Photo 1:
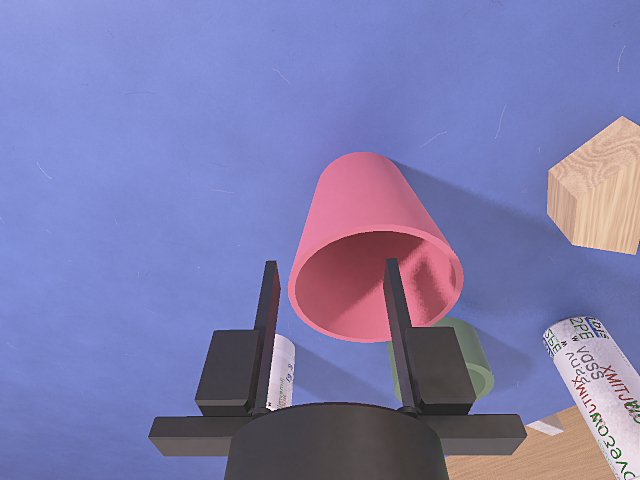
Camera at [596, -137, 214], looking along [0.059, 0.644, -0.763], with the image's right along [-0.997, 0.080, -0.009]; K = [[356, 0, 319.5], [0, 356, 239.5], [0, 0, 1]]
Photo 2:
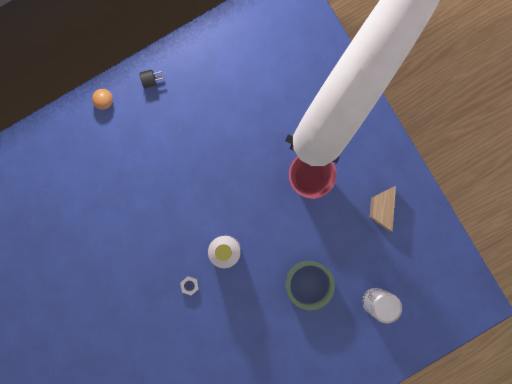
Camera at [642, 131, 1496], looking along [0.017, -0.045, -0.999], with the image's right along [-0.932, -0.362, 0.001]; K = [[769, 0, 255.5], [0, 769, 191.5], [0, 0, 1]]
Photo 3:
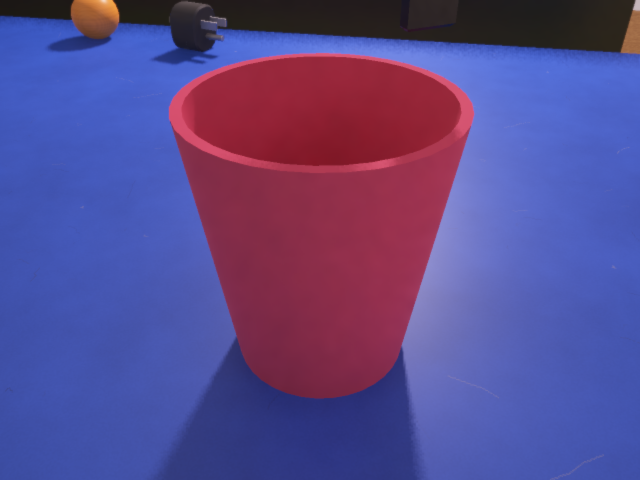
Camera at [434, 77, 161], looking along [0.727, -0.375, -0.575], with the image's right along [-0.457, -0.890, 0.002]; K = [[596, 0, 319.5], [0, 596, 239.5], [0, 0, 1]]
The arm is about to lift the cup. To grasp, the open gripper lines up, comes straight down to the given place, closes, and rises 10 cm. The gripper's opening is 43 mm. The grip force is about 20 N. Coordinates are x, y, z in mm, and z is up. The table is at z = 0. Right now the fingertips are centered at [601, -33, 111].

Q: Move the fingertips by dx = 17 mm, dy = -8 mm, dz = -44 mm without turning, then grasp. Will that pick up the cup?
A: No.

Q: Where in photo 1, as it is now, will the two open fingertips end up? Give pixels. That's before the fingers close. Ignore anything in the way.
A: [250, 199] and [337, 197]

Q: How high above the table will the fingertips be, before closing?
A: 67 mm
